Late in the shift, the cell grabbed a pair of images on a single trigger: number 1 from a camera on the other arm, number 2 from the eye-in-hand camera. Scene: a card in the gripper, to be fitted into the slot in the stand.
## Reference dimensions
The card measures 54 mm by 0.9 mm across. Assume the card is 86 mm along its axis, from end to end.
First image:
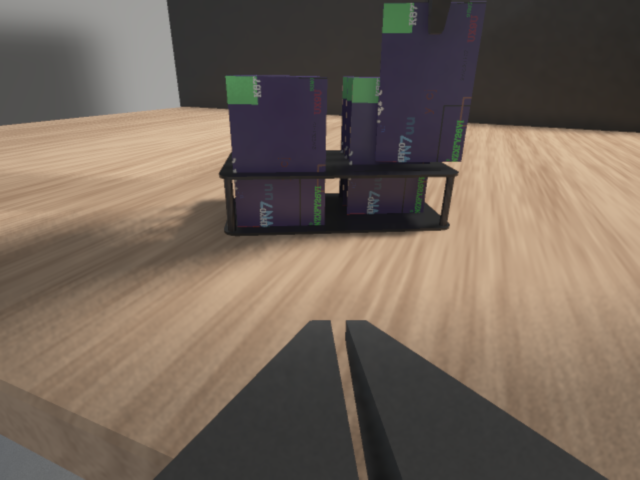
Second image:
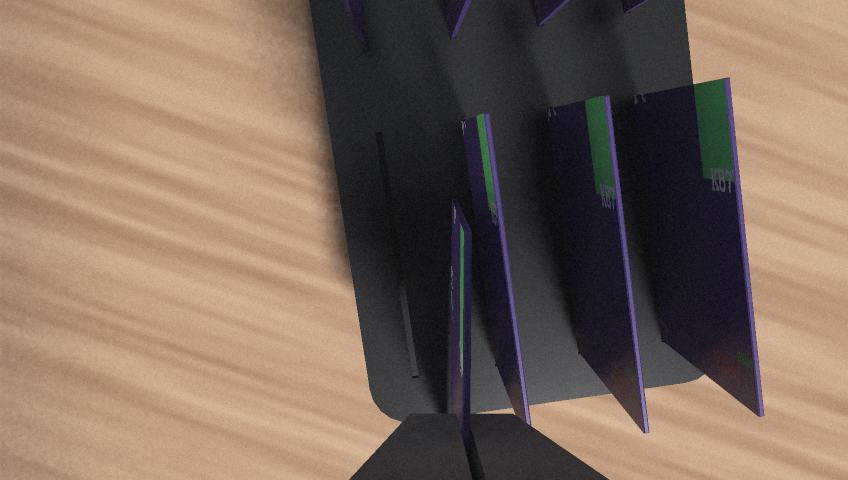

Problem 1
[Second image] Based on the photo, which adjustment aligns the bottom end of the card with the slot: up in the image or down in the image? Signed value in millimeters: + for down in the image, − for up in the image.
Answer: -14.1

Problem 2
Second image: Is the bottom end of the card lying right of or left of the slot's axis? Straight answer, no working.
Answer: Right

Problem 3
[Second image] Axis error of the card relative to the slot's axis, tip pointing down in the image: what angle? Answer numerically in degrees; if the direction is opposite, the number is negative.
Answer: 1

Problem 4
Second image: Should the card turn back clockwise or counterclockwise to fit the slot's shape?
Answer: counterclockwise

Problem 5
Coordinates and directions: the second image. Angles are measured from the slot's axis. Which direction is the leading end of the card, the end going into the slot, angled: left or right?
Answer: right

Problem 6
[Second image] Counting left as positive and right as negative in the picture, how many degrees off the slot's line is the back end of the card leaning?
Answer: 2°
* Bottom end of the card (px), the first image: [418, 161]
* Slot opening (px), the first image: [398, 170]
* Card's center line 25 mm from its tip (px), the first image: [422, 121]
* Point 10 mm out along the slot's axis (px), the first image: [399, 154]
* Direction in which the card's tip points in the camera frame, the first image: [0.01, 0.90, 0.44]
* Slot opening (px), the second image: [397, 257]
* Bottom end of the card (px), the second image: [453, 323]
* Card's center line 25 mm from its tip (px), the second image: [455, 349]
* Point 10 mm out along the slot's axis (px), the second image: [396, 263]
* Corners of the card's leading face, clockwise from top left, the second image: [451, 204], [456, 204], [454, 439], [450, 439]
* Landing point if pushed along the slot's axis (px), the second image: [452, 320]
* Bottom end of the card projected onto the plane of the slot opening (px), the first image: [417, 166]

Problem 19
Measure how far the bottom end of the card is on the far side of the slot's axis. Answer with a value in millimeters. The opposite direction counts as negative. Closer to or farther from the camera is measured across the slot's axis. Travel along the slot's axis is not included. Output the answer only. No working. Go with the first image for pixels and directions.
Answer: 14.6

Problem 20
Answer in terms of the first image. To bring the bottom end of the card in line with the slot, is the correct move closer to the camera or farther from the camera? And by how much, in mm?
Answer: 14.6 mm closer

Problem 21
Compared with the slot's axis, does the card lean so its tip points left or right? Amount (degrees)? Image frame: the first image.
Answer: 1° right

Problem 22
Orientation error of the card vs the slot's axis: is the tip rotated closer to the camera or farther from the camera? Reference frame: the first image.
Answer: Farther

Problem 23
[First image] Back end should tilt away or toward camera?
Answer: away
